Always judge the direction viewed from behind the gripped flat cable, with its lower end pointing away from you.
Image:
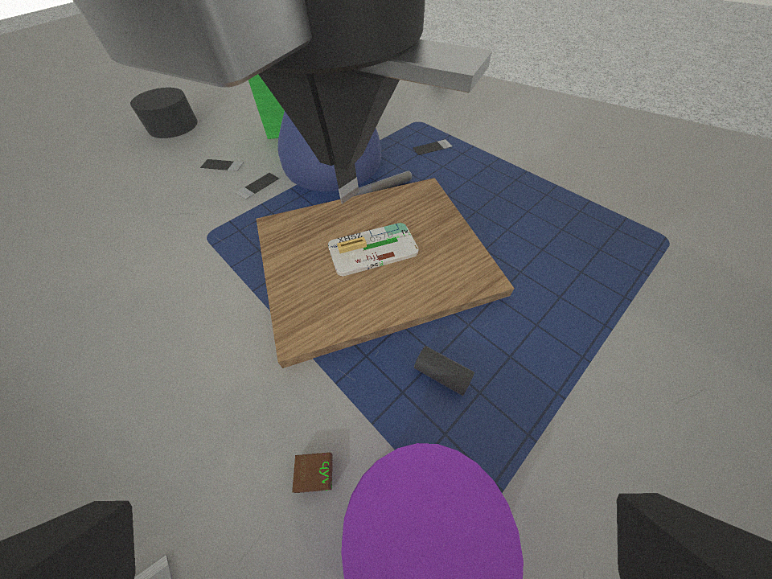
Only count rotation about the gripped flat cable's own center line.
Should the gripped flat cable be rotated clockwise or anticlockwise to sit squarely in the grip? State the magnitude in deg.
Anticlockwise, 12.4°
